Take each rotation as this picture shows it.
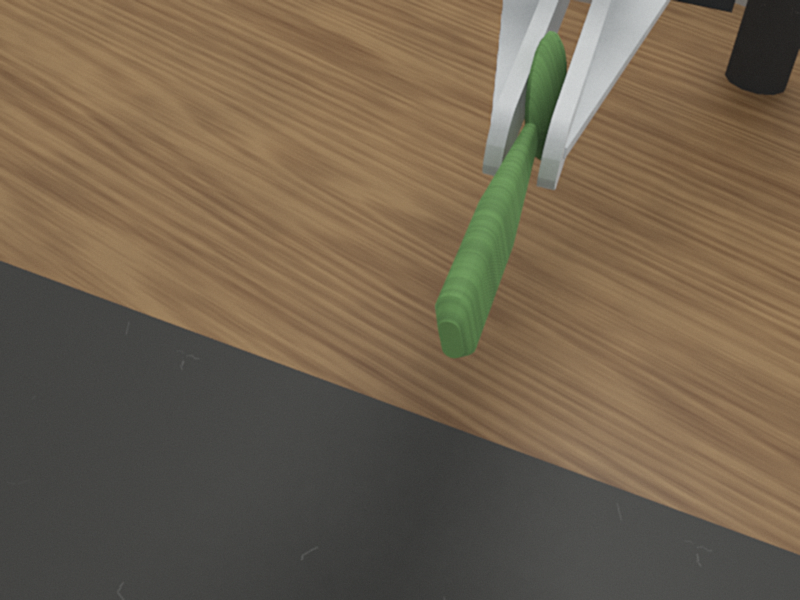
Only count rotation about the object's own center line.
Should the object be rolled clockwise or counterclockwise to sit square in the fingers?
clockwise
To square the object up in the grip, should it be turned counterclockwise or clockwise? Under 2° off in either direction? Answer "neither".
clockwise
